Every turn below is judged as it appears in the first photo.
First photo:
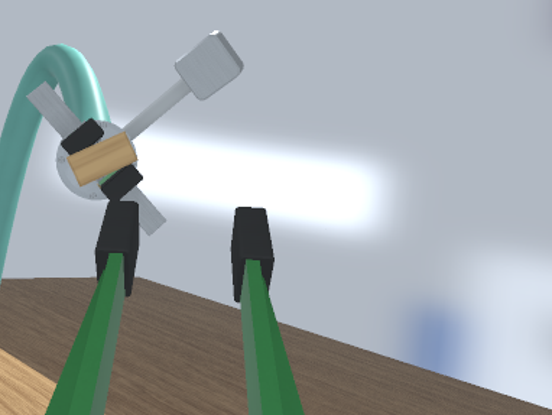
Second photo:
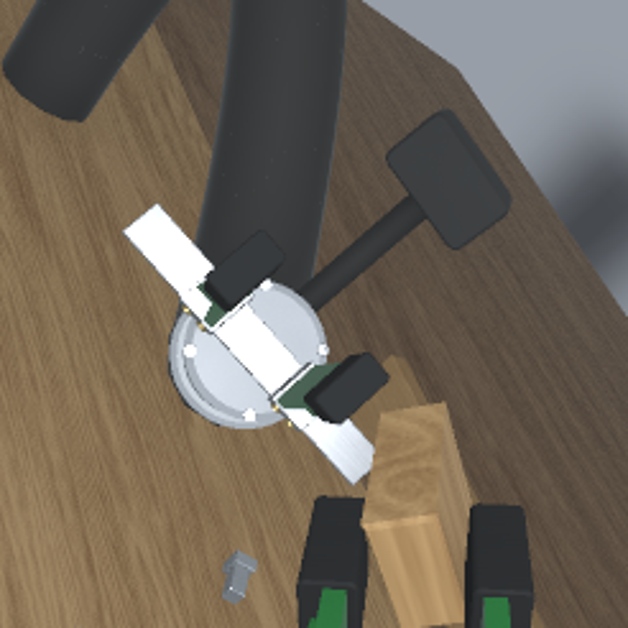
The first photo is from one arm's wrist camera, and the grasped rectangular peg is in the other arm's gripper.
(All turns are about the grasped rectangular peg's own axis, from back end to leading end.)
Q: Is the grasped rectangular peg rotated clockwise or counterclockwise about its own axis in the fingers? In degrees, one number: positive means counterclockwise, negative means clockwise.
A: -15.7
